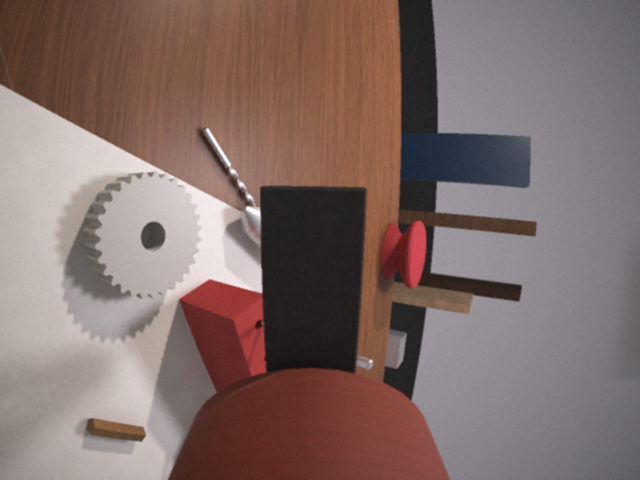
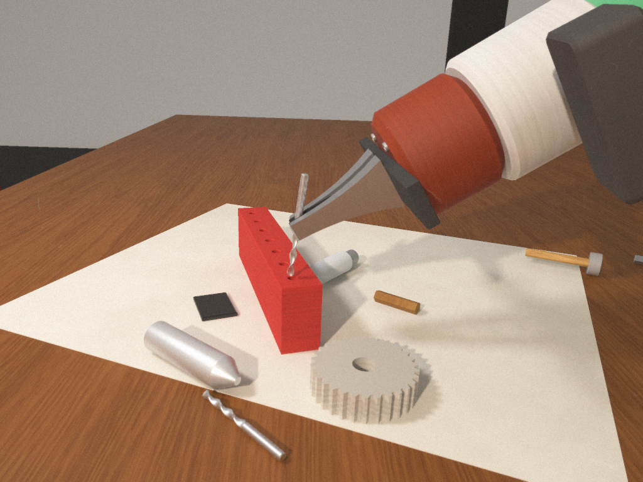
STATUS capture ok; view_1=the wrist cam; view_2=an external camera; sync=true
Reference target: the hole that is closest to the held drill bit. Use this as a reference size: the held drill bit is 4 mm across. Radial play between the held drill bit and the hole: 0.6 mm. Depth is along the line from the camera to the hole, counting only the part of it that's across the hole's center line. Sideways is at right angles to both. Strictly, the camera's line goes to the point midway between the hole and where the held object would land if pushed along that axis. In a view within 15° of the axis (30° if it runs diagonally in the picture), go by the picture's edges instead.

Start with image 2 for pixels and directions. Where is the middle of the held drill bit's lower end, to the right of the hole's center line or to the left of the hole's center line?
left

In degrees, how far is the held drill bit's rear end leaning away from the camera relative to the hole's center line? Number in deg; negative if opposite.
0

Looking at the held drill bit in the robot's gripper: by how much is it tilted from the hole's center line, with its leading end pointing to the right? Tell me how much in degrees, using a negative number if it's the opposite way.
-7

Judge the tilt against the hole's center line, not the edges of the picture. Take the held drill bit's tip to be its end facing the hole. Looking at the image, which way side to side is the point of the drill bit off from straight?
Left
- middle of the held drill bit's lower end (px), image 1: (264, 324)
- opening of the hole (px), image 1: (258, 325)
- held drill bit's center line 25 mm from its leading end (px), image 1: (304, 340)
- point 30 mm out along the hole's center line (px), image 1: (312, 342)
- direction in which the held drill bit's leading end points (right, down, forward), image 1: [-0.79, -0.12, 0.61]
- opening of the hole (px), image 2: (292, 277)
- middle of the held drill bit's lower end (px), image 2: (290, 275)
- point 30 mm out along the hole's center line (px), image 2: (293, 226)
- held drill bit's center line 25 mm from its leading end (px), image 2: (296, 232)
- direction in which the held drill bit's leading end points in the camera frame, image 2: [-0.16, 0.93, 0.33]
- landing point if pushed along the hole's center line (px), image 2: (289, 278)
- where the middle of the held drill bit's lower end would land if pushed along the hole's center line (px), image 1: (260, 323)
